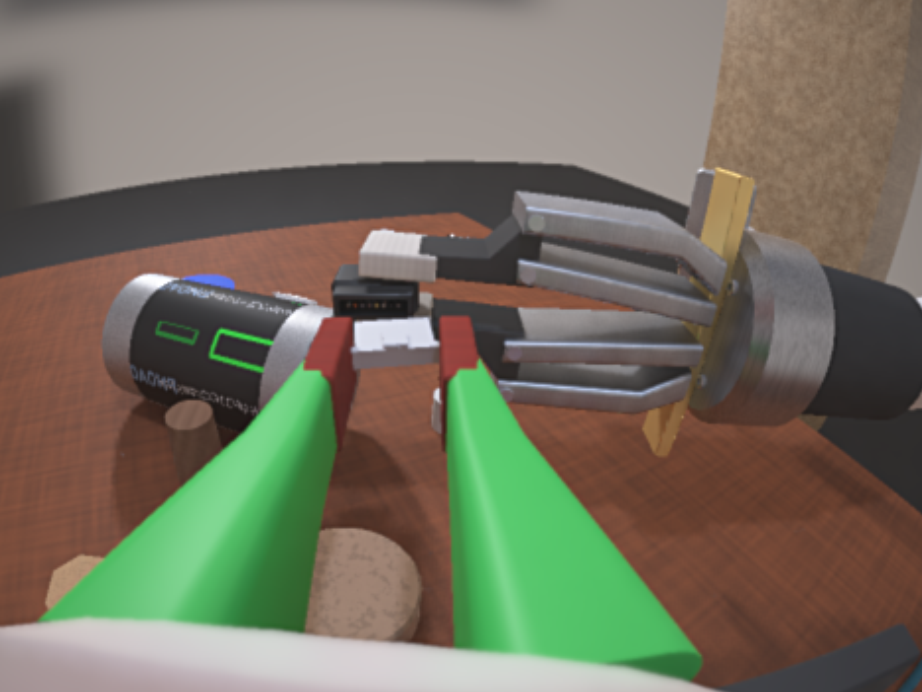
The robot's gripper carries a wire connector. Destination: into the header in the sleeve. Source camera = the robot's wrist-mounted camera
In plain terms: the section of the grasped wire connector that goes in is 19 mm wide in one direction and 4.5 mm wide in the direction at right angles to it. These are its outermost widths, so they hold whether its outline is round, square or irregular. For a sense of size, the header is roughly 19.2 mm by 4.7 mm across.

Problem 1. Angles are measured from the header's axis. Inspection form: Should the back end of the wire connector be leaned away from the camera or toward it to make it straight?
The back end should be leaned 5° toward the camera.
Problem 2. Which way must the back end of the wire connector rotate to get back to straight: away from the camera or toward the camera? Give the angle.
Toward the camera, 5°
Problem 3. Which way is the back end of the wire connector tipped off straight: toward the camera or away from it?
The back end is tipped away from the camera.
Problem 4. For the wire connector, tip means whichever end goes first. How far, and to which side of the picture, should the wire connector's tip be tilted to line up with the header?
8° to the right
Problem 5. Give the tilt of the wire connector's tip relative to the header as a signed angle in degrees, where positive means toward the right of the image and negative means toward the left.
-8°
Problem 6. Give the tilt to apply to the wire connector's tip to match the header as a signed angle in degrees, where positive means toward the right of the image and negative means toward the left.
+8°
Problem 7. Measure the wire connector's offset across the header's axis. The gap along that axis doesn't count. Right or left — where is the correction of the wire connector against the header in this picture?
Left
